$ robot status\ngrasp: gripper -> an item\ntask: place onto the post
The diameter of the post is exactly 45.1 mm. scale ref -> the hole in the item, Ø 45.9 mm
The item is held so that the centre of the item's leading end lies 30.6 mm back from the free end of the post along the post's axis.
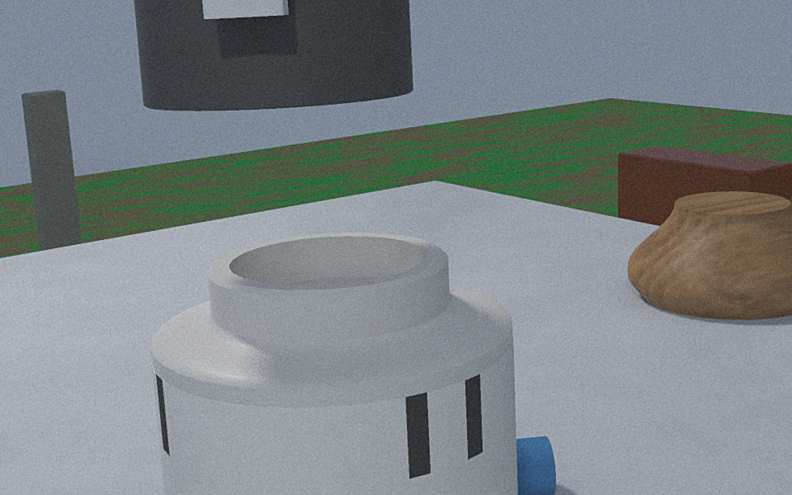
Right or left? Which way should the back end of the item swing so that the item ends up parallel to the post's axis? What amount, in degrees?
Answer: 0°
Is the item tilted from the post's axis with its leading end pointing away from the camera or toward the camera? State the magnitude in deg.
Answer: Toward, 2°
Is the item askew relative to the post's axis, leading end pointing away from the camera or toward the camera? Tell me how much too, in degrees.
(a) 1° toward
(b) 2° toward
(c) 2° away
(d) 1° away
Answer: b
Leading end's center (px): [279, 97]
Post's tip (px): [328, 258]
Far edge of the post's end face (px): [324, 233]
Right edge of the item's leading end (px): [412, 90]
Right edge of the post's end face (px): [442, 251]
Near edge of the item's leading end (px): [278, 108]
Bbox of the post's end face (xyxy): [212, 232, 443, 289]
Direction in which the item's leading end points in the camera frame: [0.05, 0.98, 0.20]
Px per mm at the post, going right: 5.3
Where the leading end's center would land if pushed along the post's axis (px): [291, 260]
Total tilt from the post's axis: 2°
